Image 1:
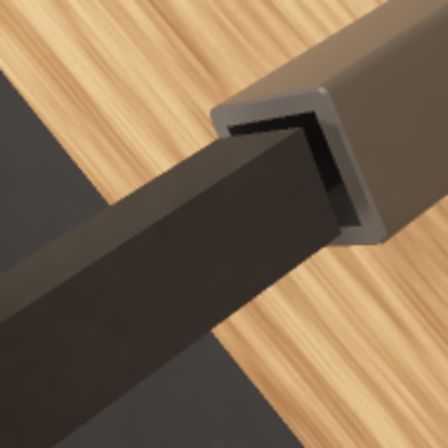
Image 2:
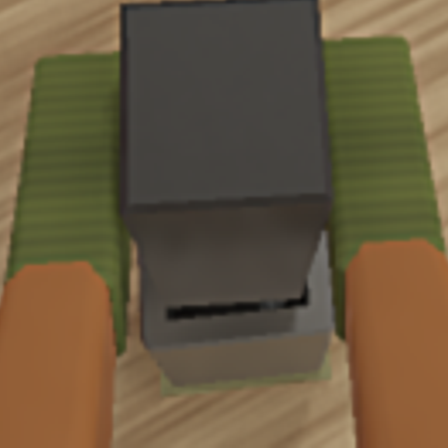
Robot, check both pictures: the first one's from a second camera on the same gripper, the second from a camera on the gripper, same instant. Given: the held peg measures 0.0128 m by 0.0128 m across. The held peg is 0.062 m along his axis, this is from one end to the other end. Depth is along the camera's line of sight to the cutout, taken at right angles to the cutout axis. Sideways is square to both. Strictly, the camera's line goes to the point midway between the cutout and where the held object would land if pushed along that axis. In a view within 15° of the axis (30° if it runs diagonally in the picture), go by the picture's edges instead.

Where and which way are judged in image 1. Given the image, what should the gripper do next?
Twist the held peg 2° anticlockwise, as seen from its tail end. Then push it straight in.
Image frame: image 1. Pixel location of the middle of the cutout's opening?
[291, 174]
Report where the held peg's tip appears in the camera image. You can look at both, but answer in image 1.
[280, 182]
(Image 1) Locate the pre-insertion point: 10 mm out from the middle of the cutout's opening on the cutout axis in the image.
[233, 214]
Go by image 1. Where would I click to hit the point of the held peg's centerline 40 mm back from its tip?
[20, 358]
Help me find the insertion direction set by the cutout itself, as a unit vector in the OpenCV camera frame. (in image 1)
[0.77, -0.45, 0.45]
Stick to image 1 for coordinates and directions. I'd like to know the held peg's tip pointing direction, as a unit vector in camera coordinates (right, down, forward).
[0.76, -0.44, 0.48]
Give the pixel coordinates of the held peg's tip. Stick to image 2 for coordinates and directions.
[231, 232]
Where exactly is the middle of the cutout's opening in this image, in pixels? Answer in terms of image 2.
[233, 236]
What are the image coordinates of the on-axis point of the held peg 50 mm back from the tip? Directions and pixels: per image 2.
[225, 135]
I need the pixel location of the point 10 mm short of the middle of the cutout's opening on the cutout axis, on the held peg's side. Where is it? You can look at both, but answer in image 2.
[230, 219]
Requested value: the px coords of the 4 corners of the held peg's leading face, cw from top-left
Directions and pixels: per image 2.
[169, 172], [287, 165], [294, 293], [171, 301]
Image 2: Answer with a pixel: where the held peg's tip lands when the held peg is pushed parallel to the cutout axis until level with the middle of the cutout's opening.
[231, 235]
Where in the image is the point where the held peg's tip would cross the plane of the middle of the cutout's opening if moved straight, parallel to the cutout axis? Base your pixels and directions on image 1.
[291, 175]
